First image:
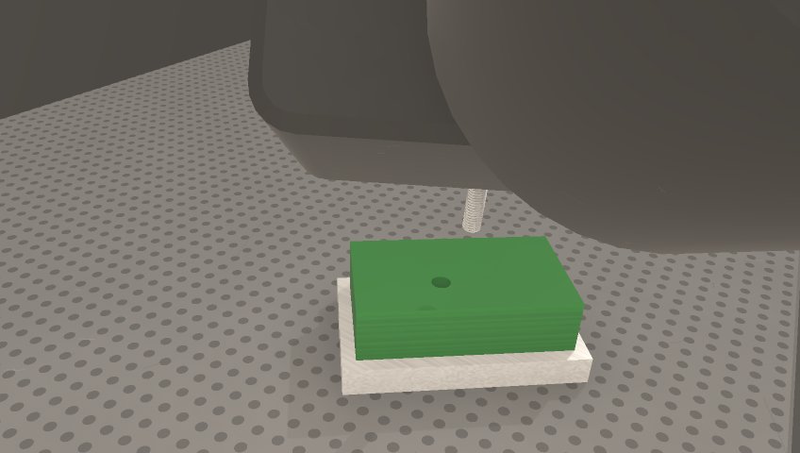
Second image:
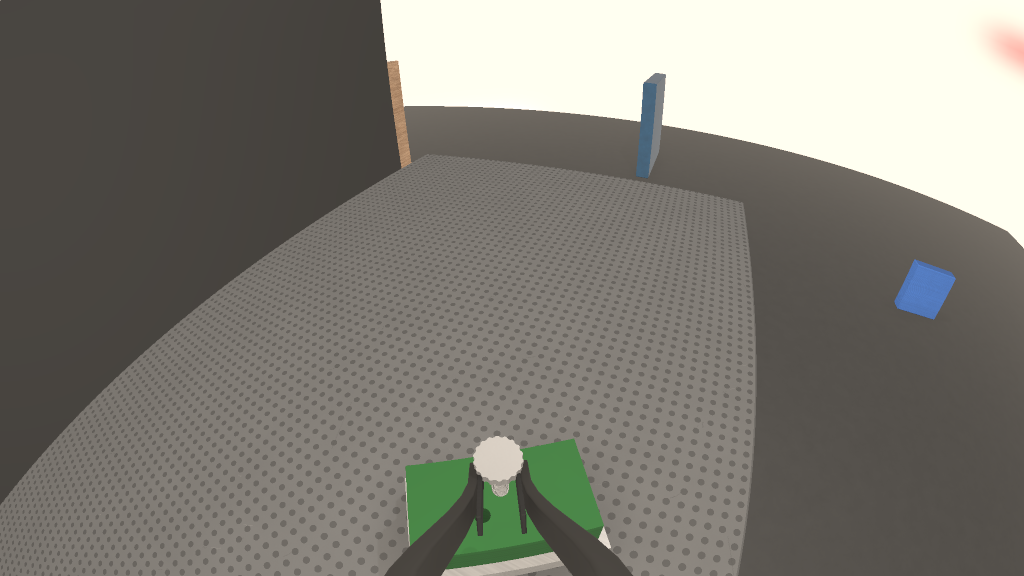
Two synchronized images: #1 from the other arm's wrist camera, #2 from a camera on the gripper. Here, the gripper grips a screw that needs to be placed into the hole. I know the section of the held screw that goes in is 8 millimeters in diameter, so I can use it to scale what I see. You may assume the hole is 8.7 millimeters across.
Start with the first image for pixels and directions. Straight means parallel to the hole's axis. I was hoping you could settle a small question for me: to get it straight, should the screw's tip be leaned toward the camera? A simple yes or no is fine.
Yes

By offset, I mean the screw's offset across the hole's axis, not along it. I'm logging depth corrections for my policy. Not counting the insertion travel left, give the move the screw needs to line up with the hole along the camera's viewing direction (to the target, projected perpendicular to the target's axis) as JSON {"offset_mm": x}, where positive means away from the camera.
{"offset_mm": -3.0}

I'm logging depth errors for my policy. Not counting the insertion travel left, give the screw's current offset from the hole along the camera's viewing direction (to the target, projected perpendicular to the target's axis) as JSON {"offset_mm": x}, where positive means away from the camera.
{"offset_mm": 3.0}

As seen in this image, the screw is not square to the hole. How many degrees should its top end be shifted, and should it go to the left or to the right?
2 degrees, to the left

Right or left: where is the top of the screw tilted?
right

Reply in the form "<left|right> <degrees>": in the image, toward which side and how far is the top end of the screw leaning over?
right 2

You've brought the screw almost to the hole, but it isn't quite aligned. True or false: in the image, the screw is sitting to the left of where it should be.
False
